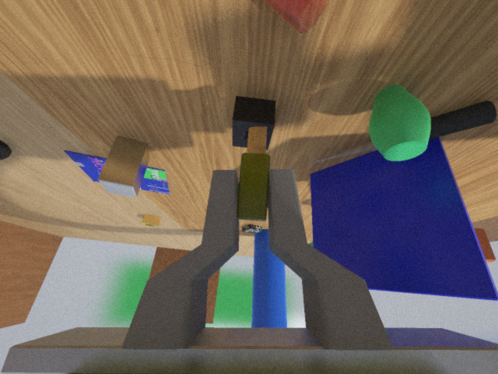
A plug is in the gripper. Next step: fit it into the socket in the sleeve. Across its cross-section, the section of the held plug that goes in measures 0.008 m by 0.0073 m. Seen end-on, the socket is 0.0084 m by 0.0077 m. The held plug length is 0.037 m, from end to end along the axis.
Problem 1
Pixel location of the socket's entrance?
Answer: (251, 136)
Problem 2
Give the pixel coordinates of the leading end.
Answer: (257, 131)
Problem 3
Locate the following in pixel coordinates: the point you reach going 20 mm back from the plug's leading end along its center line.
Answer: (254, 177)
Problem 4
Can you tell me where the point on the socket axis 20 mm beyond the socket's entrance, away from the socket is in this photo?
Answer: (248, 170)
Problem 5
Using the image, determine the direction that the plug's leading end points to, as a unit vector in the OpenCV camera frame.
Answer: [0.07, -0.97, 0.23]
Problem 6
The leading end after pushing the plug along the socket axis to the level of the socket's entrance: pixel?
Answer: (259, 111)
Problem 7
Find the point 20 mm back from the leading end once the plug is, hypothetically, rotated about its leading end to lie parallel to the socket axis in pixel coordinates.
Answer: (254, 173)
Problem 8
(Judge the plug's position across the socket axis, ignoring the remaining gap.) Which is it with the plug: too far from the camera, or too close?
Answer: Too close to the camera, 17.4 mm.
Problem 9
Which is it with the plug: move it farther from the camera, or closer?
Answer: Move it farther from the camera, 17.4 mm.
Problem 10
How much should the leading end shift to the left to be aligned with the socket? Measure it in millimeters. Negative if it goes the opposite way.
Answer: 2.6
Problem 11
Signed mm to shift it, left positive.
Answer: 2.6 mm
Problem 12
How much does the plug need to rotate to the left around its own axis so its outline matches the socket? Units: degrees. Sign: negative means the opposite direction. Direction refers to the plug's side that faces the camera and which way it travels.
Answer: -5
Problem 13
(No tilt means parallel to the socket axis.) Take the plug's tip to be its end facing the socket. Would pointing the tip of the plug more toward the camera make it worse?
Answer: Yes
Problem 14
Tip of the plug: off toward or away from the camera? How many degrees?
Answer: Toward, 11°
